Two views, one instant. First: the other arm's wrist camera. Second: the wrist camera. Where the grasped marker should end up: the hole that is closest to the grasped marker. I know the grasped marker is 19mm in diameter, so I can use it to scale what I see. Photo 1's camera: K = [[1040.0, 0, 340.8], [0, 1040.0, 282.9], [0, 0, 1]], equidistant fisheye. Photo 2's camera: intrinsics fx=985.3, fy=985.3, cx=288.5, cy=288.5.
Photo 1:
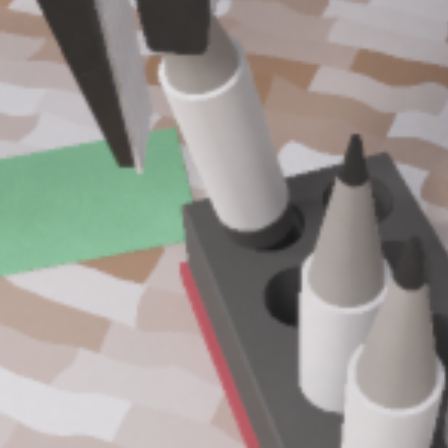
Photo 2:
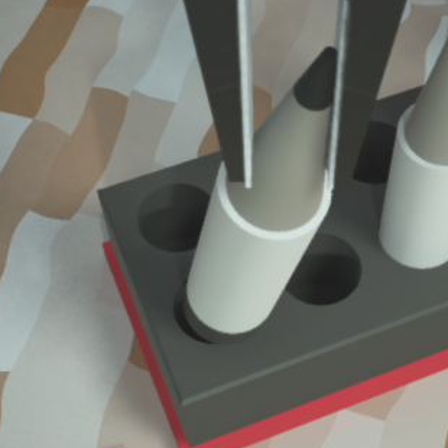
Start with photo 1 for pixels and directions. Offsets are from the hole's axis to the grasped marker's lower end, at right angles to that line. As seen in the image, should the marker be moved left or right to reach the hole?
Right
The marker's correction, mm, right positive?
2.3 mm
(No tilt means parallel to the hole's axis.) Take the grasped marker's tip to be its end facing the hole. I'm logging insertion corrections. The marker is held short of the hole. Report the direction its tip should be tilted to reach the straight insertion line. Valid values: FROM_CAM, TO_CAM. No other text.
TO_CAM
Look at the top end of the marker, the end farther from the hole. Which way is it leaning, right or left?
Left
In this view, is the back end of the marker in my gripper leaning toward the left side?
Yes
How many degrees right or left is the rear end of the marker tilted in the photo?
10° left.
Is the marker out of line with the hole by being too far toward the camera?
Yes
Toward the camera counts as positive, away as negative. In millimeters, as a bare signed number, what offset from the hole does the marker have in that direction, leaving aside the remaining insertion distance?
2.2
